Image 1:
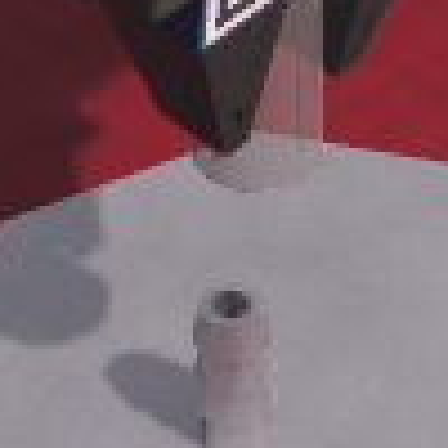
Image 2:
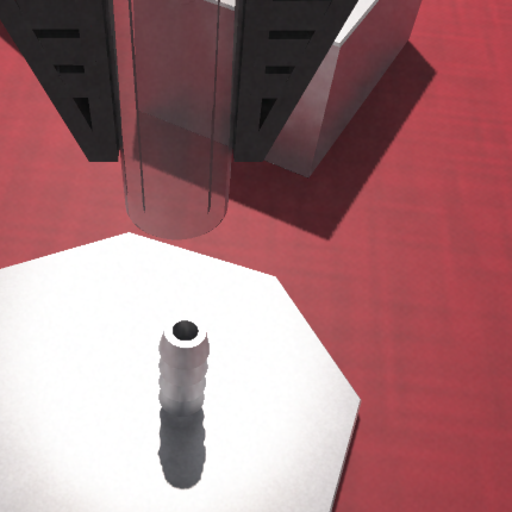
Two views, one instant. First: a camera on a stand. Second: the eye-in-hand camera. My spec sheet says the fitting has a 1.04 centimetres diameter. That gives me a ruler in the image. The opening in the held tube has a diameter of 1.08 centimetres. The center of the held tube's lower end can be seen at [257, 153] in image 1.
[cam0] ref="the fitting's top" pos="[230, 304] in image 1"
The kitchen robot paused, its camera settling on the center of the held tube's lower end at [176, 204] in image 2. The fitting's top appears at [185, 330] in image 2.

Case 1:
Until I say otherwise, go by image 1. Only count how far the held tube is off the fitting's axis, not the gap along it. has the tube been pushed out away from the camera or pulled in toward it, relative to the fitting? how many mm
pulled in toward the camera, 1.3 mm
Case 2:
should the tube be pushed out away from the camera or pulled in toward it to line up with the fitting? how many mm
pushed out away from the camera, 1.3 mm
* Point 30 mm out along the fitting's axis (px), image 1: [218, 126]
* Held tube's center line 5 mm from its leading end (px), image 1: [256, 121]
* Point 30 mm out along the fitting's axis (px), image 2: [192, 204]
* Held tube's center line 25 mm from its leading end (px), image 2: [174, 44]
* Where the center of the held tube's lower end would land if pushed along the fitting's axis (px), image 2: [173, 313]
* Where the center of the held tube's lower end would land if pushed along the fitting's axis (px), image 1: [266, 309]
